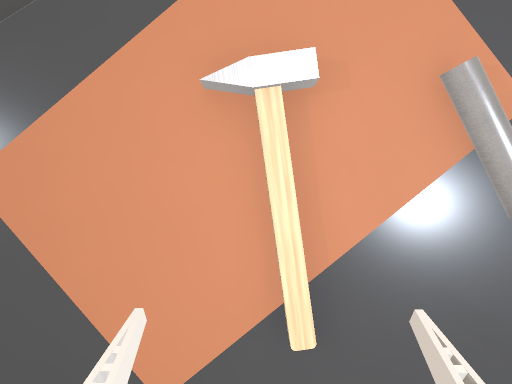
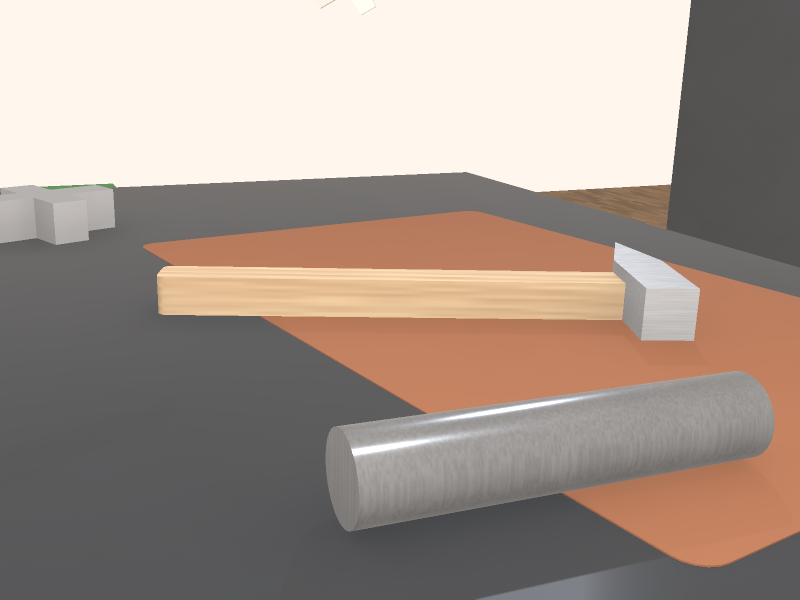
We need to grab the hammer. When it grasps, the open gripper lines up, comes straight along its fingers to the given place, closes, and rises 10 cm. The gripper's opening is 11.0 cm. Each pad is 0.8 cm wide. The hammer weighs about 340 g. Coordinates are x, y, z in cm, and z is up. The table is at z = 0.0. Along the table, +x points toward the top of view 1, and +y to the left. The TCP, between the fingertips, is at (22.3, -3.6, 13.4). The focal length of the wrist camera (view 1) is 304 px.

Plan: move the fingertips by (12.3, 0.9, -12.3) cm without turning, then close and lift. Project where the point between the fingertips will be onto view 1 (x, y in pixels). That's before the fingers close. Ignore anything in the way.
(256, 94)

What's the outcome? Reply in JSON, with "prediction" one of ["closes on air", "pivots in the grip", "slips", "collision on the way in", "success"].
{"prediction": "success"}

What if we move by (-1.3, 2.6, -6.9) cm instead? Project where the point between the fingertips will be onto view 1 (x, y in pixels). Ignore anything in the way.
(229, 286)

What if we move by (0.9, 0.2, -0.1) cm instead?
(273, 294)

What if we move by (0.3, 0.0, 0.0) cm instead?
(278, 308)

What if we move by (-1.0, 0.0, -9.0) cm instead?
(268, 272)
